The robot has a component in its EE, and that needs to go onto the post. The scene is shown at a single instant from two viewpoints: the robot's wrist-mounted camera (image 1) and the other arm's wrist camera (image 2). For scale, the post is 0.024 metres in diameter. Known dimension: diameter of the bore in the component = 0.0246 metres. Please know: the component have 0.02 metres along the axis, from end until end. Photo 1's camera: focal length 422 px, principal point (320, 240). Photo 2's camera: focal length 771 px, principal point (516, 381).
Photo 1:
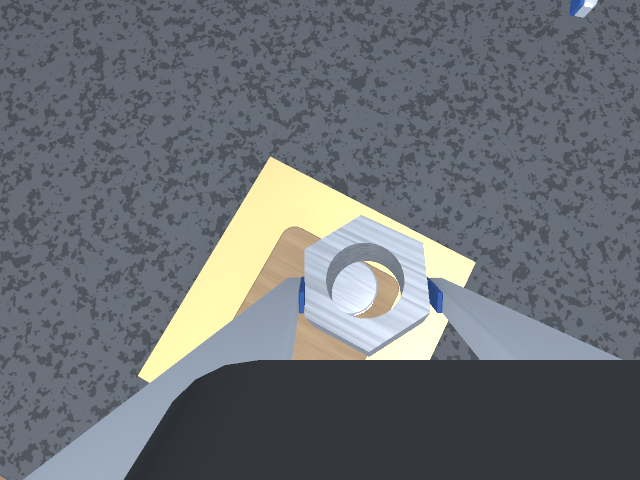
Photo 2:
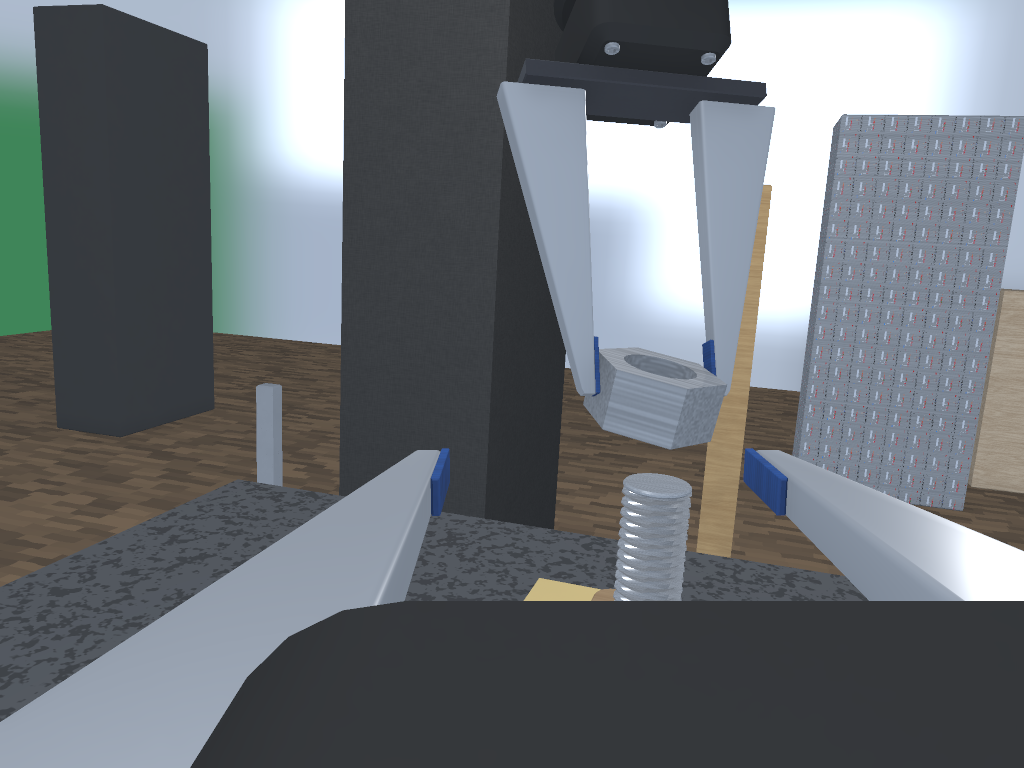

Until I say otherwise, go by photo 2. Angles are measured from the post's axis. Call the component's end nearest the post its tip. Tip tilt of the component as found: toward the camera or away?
As found, the tip is tilted 5° away from the camera.
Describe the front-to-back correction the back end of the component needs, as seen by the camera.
Leaning away from the camera
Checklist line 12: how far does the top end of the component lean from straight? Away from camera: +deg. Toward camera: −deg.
-5°
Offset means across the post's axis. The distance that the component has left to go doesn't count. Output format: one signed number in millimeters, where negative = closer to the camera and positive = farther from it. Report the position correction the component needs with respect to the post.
-2.6
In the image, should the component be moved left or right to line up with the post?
Right
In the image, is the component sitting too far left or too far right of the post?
Left
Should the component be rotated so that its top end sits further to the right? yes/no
no
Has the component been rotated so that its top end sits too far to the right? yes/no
yes
